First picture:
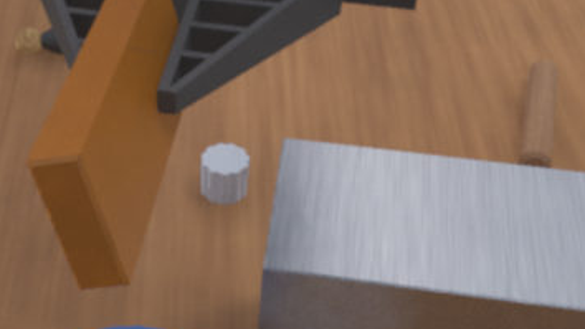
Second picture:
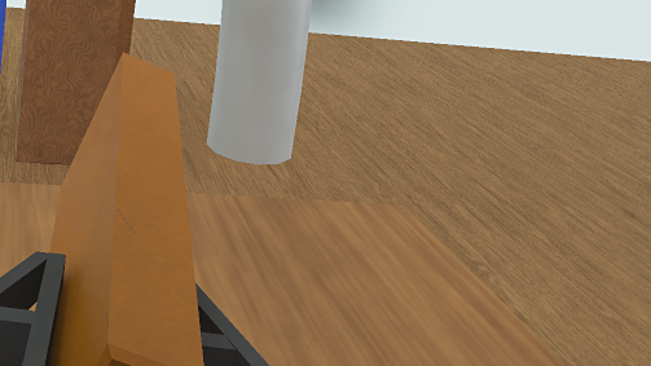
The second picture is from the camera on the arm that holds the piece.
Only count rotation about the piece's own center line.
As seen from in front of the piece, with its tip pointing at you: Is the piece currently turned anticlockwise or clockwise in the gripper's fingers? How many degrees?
17 degrees anticlockwise
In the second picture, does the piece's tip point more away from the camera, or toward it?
away
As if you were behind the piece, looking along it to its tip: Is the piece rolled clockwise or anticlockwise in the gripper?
clockwise
